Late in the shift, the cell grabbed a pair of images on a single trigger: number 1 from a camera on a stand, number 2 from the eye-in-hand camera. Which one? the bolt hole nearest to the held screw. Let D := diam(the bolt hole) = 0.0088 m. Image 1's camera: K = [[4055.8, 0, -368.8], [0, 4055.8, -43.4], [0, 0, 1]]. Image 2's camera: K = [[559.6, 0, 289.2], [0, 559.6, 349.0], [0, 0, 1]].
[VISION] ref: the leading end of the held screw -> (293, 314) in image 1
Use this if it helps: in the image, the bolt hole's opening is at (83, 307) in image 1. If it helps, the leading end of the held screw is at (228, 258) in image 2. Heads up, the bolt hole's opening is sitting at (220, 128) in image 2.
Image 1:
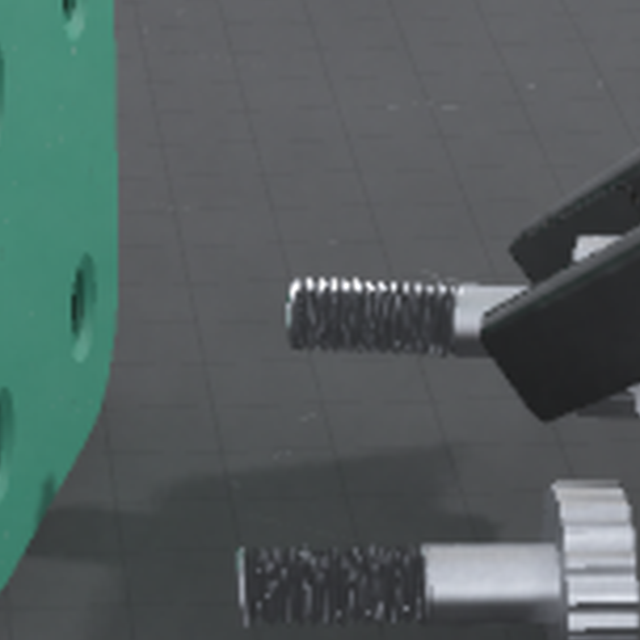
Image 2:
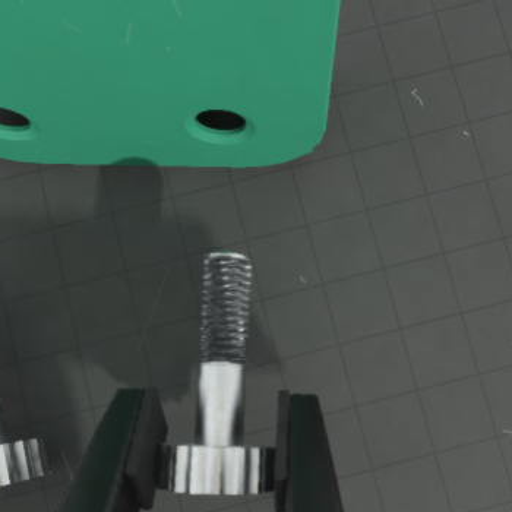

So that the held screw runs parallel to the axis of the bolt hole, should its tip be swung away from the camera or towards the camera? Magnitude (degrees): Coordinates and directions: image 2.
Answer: towards, 3 degrees
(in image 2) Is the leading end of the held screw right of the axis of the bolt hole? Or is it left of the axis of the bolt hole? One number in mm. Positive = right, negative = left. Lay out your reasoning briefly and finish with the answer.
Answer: Tip at (228, 258), bolt hole at (220, 128)
Gap along the axis ≈ 22.7 mm
Pushed straight in, it lands at (232, 127)
Its miss has a component of 12.2 px right
Scale that way ≈ 5.95 px/mm
Offset = 12.2 / 5.95 = 2.1 mm
So: 2.1
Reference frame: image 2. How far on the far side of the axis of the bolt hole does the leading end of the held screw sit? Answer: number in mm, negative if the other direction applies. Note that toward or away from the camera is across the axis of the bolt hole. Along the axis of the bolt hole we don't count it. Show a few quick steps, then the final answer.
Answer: Image 2: tip at (228, 258), bolt hole at (220, 128)
Image 1: tip at (293, 314), bolt hole at (83, 307)
Let g be the gap along the axis, d the offset away from image 2's camera, and s the offset to the right in image 2
s ≈ 2.1 mm
In image 2 it looks 20.1 mm out along the axis: 0.89 g + 0.45 d - 0.01 s = 20.1
In image 1 it looks -1.0 mm across the axis (down is positive): 0.97 d - 0.26 s = -1.0
Solving: g = 22.8 mm, d = -0.5 mm
So: -0.5
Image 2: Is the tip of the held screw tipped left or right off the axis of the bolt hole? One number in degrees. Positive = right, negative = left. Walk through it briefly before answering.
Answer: Tip at (228, 258)
30 mm back along its center line: (218, 442)
If it were straight, that would be at (221, 442)
The difference has a component of 2.8 px left
At about 6.33 px/mm, that's 2.8 / 6.33 = 0.4 mm
Its tail end leans asin(0.4 / 30) = 1° that way, so its tip points right
So: 1
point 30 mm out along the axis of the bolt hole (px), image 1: (357, 329)
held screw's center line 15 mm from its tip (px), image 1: (433, 320)
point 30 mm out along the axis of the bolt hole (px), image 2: (214, 302)
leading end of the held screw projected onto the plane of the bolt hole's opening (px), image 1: (87, 298)
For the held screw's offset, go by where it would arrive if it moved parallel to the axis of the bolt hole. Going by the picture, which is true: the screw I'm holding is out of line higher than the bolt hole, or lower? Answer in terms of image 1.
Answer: higher
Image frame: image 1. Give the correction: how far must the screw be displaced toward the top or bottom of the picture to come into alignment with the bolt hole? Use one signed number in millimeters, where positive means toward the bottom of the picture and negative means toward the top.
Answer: +1.0 mm
